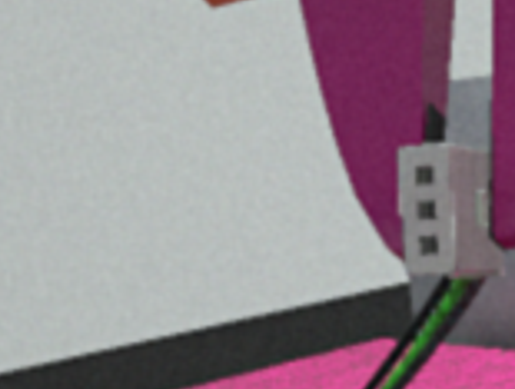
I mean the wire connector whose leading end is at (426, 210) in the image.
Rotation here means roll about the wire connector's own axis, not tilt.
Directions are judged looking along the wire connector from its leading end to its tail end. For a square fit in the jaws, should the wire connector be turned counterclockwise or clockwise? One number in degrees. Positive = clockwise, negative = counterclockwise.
-5

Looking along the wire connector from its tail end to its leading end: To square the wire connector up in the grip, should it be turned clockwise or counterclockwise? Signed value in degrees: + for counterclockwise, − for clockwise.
-5

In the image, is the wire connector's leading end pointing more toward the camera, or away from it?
Toward

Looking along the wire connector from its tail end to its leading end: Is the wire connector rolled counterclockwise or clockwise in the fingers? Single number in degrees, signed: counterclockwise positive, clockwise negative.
5
